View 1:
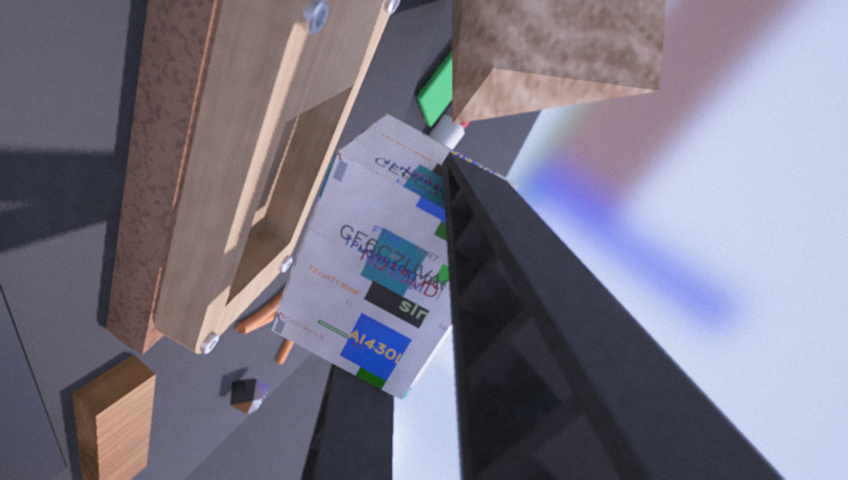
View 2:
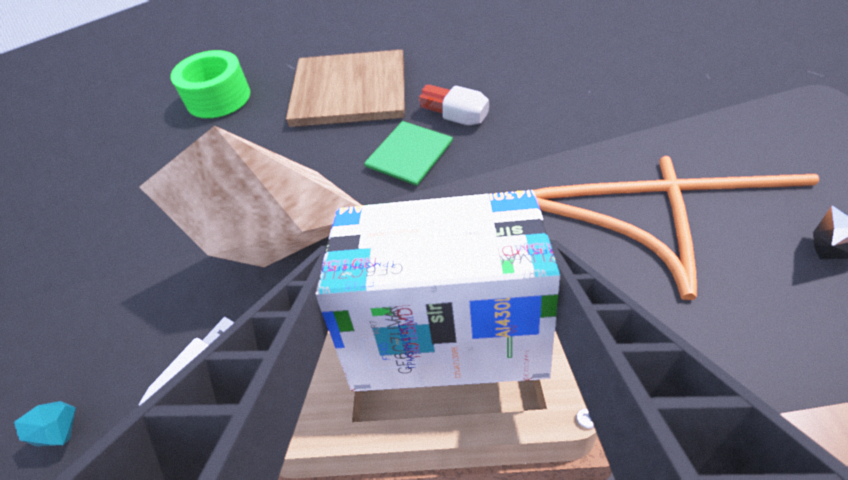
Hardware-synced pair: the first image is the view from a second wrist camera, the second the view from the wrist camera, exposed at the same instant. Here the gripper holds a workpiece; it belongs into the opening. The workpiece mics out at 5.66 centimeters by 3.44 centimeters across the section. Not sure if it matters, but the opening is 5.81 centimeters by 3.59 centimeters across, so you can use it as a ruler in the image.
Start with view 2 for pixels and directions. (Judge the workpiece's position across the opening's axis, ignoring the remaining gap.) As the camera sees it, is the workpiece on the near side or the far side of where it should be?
the far side
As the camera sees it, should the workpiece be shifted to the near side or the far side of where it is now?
the near side
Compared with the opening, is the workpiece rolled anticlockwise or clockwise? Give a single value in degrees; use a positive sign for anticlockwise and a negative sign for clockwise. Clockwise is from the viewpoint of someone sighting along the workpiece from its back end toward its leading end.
-2
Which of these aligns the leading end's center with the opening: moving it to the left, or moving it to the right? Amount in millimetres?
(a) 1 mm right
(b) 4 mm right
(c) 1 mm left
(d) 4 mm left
c
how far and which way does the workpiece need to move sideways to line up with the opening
1 mm left
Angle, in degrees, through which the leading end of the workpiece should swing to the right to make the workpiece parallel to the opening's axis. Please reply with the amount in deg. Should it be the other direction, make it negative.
-2
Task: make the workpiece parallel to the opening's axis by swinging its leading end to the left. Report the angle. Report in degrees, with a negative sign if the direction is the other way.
2
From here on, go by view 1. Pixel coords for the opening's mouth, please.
[288, 197]
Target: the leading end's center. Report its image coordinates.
[326, 220]
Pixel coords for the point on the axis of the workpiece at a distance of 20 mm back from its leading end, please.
[392, 255]
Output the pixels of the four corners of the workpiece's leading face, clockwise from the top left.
[335, 152], [383, 115], [321, 264], [270, 325]
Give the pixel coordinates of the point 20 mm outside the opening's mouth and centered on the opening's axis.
[353, 235]
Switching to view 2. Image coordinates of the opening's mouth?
[445, 365]
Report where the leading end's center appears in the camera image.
[447, 338]
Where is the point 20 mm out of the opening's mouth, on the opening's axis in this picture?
[442, 324]
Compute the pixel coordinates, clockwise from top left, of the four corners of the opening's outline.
[360, 328], [524, 317], [547, 409], [351, 422]
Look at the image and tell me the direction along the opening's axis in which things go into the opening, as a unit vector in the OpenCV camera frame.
[0.07, 0.76, 0.64]
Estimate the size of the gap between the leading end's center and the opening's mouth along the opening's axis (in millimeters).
12
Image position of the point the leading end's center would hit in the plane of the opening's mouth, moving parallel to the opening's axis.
[449, 361]
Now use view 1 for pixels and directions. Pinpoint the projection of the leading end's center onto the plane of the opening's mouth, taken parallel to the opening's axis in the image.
[289, 198]
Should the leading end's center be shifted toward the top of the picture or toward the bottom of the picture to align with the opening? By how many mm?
0 mm
